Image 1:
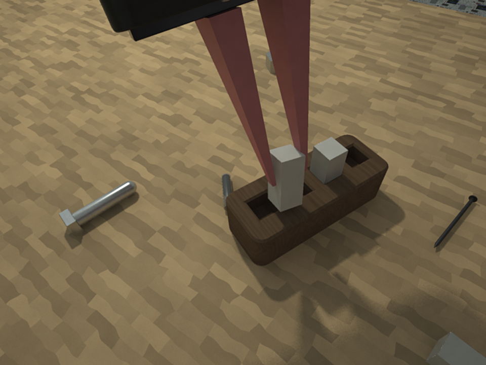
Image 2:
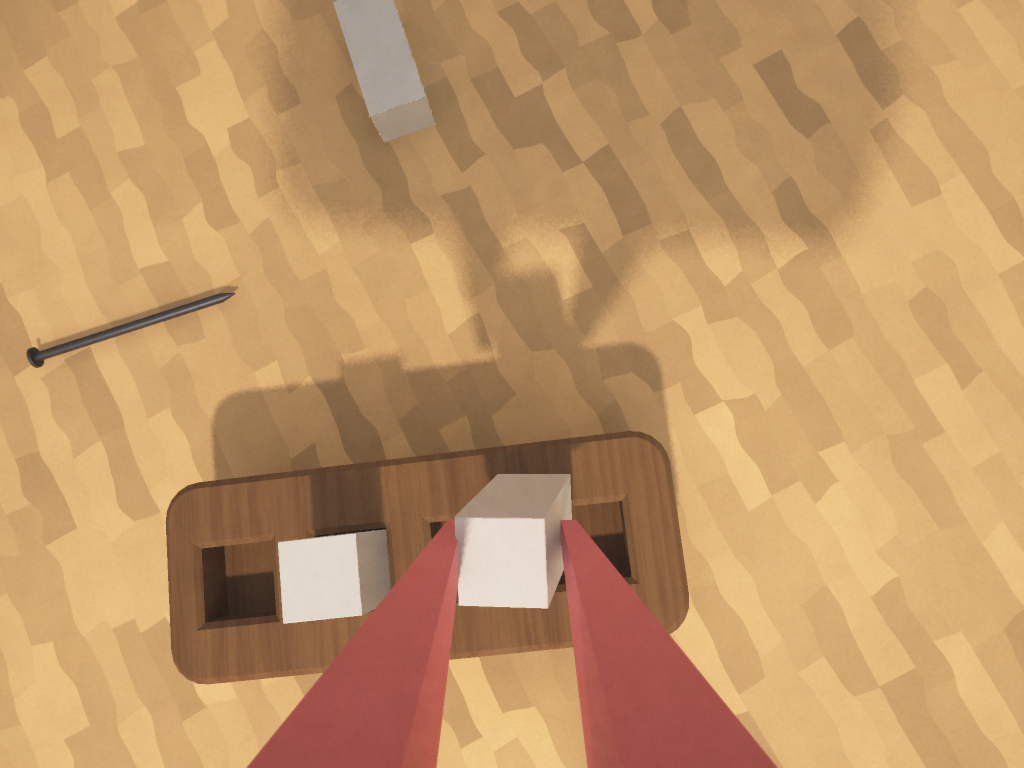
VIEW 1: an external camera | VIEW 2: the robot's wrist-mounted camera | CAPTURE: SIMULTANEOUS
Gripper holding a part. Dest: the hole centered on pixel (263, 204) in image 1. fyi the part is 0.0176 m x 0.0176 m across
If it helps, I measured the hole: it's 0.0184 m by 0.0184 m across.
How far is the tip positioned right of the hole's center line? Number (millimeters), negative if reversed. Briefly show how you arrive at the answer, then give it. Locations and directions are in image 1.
Tip at (284, 201), hole at (263, 204)
Gap along the axis ≈ 6.0 mm
Pushed straight in, it lands at (284, 206)
Its miss has a component of 20.8 px right
Scale that way ≈ 1.37 px/mm
Offset = 20.8 / 1.37 = 15.2 mm
Answer: +15.2
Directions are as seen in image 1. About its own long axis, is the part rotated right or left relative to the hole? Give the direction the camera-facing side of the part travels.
left
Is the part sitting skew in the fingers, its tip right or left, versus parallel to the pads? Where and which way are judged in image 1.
left
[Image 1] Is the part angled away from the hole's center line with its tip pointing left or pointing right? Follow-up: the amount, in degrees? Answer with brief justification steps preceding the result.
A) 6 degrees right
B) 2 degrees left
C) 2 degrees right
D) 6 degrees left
Tip at (284, 201)
30 mm back along its center line: (285, 165)
If it were straight, that would be at (287, 173)
The difference has a component of 1.5 px left
At about 1.54 px/mm, that's 1.5 / 1.54 = 1.0 mm
Its back end leans asin(1.0 / 30) = 2° that way, so its tip points right
Answer: C
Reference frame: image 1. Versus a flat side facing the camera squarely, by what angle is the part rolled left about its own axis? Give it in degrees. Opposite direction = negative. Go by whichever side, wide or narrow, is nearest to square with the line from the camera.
-33
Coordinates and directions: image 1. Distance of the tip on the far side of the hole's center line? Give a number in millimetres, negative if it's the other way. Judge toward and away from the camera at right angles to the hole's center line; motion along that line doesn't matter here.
-0.1
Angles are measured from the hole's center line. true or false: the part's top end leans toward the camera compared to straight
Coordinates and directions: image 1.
false
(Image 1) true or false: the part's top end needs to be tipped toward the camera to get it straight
true
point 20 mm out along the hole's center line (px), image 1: (263, 187)
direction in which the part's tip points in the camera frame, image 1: [0.04, 0.82, 0.57]
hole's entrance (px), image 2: (589, 543)
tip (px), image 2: (535, 510)
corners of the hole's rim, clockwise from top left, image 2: (547, 509), (621, 500), (632, 577), (556, 585)
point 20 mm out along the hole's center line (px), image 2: (590, 547)
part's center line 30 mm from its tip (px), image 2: (510, 547)
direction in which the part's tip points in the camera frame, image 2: [0.19, -0.10, 0.98]
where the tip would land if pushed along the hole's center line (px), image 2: (536, 509)
